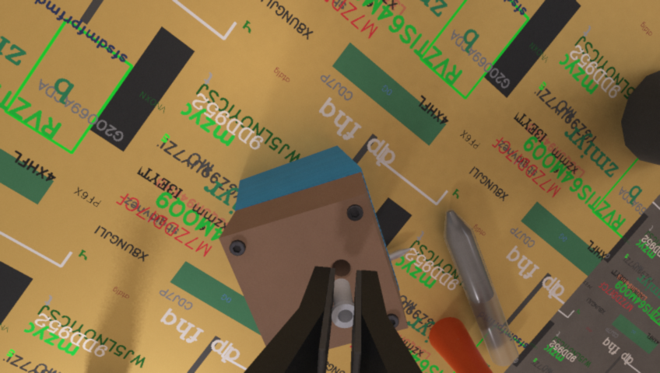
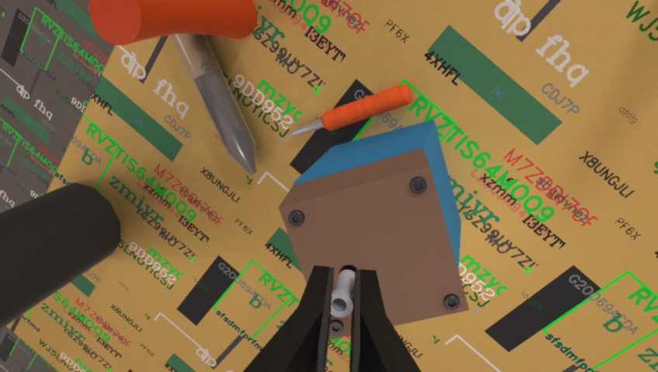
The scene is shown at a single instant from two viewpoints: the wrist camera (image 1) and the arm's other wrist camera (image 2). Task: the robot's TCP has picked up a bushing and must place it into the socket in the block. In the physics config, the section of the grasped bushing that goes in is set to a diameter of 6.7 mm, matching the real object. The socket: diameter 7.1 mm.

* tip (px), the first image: (340, 286)
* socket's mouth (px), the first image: (341, 268)
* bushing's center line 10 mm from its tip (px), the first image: (343, 301)
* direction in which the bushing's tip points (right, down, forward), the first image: [-0.06, -0.31, 0.95]
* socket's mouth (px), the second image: (348, 274)
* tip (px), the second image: (348, 278)
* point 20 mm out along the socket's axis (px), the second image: (344, 302)
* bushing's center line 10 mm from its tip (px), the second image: (343, 291)
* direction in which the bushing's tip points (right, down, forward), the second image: [0.19, -0.28, 0.94]
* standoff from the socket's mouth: 8 mm
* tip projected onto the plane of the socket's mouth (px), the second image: (349, 267)
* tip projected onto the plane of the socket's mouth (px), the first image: (340, 275)
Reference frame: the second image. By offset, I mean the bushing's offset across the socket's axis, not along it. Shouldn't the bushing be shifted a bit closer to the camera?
No
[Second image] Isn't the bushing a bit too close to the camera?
Yes
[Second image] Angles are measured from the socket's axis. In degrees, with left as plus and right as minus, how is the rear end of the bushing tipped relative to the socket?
+4°
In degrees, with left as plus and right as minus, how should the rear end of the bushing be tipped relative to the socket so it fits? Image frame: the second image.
-4°
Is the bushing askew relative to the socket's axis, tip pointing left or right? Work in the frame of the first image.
left
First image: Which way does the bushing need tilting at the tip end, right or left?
Right
